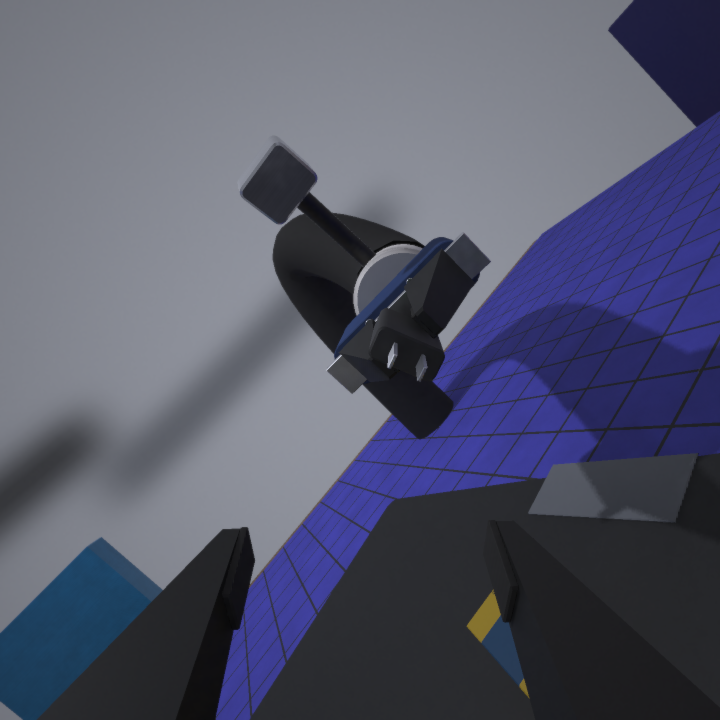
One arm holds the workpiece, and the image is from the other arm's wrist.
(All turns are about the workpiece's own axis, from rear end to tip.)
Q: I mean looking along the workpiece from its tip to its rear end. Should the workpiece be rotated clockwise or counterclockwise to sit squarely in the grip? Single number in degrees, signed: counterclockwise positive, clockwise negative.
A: -21
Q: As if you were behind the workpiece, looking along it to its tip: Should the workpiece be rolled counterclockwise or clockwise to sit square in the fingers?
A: Counterclockwise
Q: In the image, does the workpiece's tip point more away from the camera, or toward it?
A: Toward
